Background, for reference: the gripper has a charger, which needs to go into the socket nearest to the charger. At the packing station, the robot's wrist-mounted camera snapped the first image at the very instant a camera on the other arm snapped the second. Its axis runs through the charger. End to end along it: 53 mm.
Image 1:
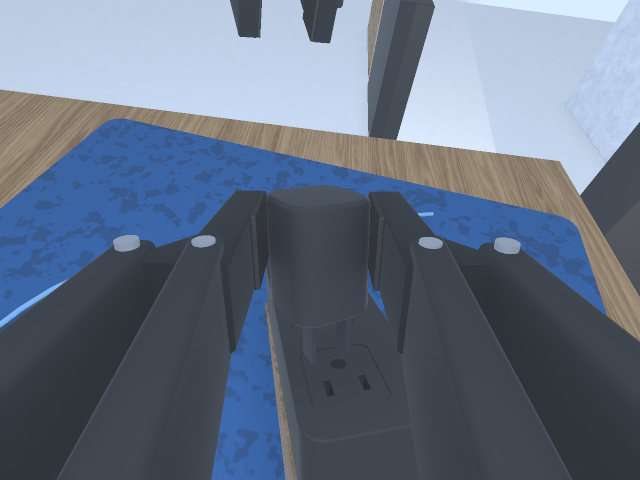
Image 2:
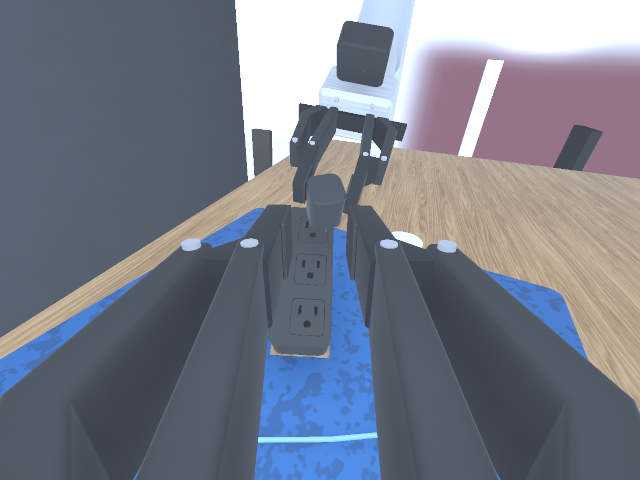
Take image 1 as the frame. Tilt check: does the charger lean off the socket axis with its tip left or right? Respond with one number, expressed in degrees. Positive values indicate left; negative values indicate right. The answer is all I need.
-1
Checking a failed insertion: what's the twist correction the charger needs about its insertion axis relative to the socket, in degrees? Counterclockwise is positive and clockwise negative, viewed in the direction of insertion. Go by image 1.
-17°
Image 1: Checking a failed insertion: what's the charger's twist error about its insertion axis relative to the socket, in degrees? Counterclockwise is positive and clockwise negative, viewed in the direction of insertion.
17°
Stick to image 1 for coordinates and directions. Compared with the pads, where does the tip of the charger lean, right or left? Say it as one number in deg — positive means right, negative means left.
1
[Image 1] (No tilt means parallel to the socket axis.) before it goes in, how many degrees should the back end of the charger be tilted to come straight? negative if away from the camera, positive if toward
+3°
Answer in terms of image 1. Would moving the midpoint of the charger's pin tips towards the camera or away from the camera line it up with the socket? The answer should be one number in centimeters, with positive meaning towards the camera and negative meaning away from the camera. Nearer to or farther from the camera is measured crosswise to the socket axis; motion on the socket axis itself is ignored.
0.1
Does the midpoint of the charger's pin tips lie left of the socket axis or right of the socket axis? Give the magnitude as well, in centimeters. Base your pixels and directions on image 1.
0.8 cm left
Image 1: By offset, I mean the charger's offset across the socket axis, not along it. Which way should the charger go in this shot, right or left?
It should go right.
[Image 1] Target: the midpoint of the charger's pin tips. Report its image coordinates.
(319, 345)
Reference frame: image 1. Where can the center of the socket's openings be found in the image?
(342, 373)
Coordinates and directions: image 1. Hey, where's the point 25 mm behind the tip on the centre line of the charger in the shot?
(317, 279)
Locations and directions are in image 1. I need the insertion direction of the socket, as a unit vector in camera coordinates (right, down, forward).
[0.00, 0.93, 0.37]
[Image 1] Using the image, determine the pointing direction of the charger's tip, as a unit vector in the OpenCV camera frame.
[0.01, 0.95, 0.32]
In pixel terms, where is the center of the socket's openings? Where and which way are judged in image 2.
(313, 229)
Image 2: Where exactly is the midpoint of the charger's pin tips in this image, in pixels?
(322, 225)
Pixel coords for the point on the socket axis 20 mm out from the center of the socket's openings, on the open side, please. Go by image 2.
(314, 216)
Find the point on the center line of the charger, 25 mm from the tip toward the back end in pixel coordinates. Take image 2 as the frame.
(324, 209)
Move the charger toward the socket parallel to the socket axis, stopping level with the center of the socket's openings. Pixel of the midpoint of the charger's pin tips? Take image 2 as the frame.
(321, 232)
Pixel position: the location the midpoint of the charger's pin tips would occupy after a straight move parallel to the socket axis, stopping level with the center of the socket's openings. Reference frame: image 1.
(319, 371)
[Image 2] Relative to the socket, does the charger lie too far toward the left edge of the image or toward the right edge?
It lies too far toward the right edge.
